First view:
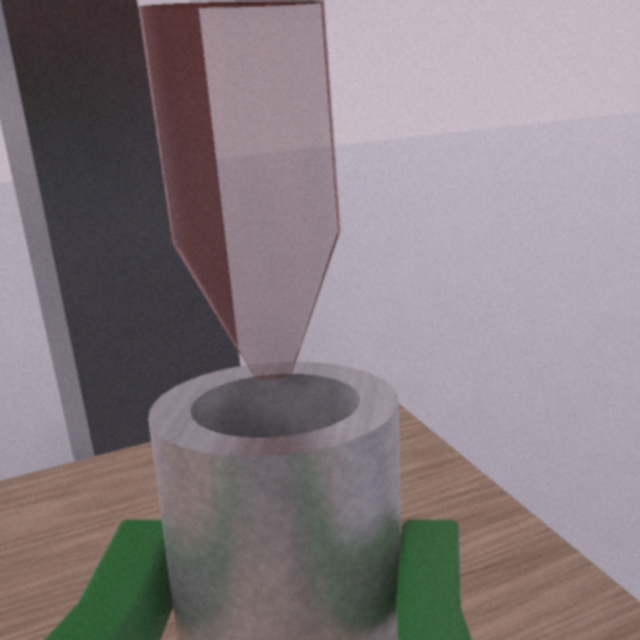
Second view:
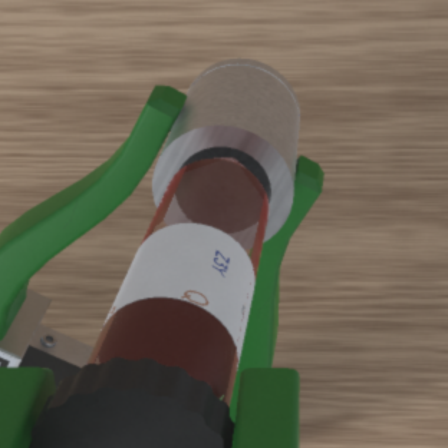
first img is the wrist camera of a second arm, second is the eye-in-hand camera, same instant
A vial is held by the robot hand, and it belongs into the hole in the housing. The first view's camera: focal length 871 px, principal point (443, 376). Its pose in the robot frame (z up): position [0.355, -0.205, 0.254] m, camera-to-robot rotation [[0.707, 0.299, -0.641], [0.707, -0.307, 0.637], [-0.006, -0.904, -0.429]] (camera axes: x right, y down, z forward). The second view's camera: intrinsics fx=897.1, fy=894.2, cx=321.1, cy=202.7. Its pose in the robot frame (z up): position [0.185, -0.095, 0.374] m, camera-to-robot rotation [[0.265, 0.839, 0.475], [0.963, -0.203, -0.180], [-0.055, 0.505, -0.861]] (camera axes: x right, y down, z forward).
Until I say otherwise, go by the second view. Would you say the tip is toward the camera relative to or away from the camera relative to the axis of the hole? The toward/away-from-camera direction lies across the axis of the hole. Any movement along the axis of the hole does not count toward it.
Toward

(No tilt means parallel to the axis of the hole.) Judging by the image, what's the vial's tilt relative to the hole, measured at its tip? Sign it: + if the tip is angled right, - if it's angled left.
1.8°

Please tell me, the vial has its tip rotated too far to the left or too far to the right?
Too far to the right.
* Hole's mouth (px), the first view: (276, 402)
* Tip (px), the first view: (273, 372)
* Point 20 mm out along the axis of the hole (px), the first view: (265, 247)
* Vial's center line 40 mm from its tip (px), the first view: (238, 53)
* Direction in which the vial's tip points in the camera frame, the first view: [0.03, 0.93, 0.37]
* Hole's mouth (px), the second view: (222, 191)
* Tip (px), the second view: (229, 168)
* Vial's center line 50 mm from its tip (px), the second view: (188, 292)
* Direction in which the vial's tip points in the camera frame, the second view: [0.04, -0.44, 0.89]
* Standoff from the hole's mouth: 1.7 mm
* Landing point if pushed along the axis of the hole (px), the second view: (230, 164)
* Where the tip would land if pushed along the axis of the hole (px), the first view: (273, 384)
